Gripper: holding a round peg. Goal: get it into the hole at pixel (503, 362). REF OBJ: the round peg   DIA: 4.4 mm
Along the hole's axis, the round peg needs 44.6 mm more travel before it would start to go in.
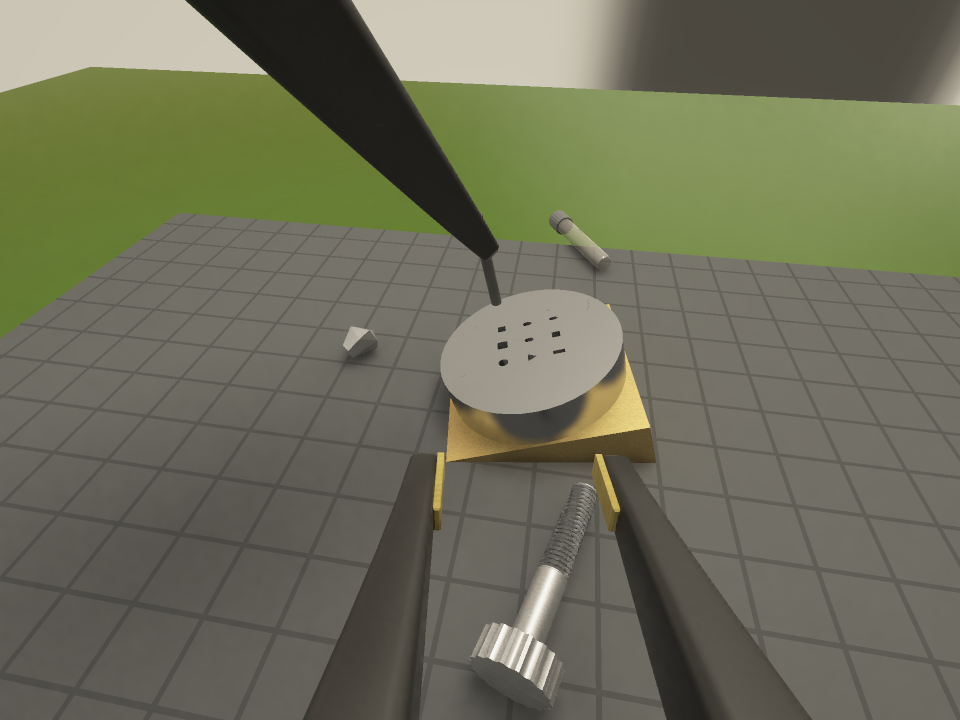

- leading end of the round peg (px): (496, 303)
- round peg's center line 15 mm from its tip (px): (490, 275)
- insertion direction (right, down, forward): [0.26, 0.73, 0.64]
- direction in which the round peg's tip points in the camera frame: [0.19, 0.64, 0.75]
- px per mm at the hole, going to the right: 2.0
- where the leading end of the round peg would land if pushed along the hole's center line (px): (519, 378)

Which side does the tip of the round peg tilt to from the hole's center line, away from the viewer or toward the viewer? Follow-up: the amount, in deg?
9 degrees away

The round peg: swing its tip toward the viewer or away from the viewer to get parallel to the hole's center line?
toward

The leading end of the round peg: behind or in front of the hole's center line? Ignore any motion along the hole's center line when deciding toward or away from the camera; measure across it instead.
in front

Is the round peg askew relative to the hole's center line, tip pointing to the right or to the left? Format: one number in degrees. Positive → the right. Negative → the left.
-3
